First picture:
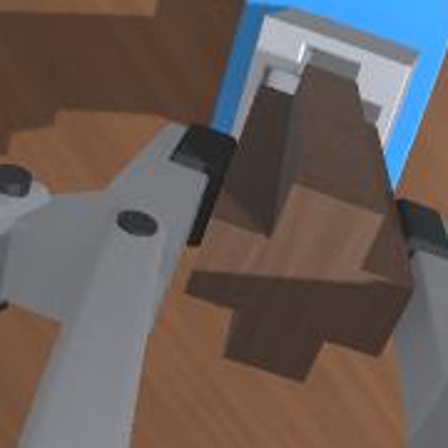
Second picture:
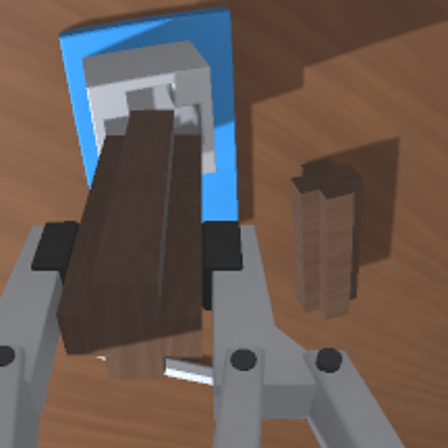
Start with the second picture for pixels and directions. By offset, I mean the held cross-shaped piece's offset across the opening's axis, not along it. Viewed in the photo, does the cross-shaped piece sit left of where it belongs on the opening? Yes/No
Yes

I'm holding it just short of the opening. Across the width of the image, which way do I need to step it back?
To the right.

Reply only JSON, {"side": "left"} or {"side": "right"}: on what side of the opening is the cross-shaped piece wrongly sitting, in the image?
{"side": "left"}

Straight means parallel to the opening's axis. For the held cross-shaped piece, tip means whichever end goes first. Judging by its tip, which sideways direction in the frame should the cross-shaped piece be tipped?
Left

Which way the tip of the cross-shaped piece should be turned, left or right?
It should be turned to the left.

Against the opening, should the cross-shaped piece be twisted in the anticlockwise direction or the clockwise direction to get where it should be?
anticlockwise
